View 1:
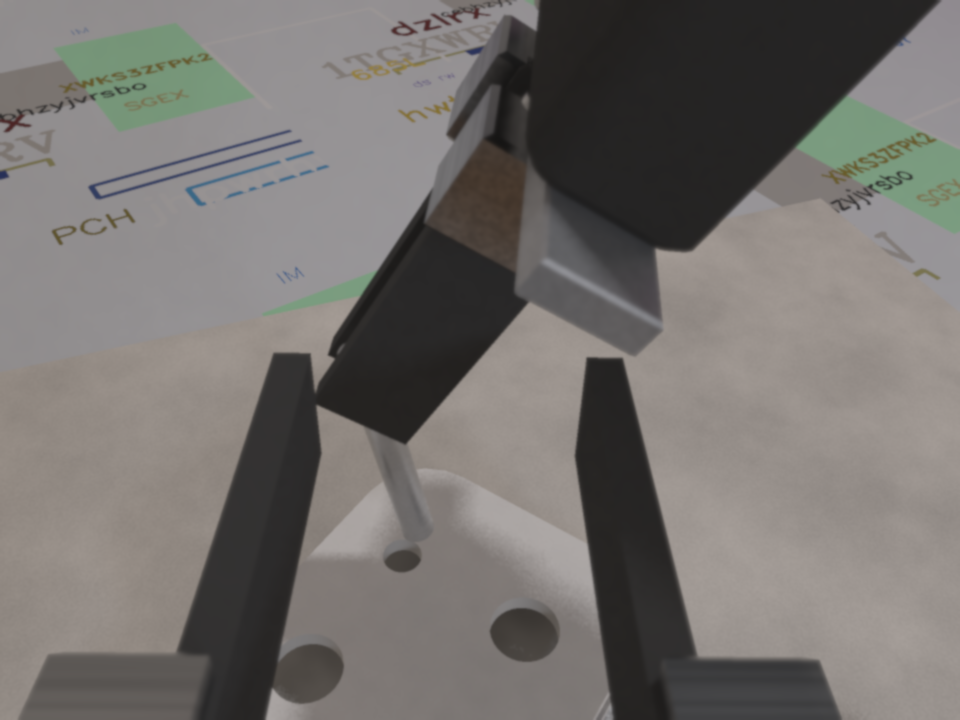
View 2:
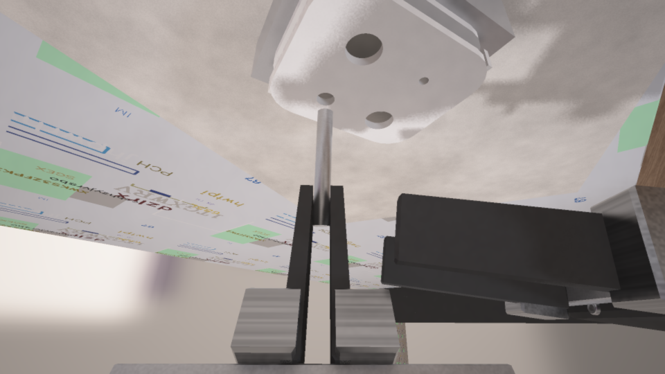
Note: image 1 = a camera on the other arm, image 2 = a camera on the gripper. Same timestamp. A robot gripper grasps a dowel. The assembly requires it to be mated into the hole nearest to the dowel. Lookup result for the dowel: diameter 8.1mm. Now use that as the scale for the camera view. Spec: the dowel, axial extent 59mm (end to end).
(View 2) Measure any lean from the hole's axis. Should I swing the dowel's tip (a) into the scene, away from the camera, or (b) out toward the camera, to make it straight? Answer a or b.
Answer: a
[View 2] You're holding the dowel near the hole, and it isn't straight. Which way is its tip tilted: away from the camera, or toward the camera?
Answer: toward
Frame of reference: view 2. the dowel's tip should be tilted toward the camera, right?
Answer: no
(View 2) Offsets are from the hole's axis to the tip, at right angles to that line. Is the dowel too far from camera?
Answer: No
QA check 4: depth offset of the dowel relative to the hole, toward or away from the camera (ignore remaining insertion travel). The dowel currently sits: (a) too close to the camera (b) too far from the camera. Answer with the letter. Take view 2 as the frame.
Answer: a
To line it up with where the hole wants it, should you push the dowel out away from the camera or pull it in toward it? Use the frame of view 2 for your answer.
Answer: Push out
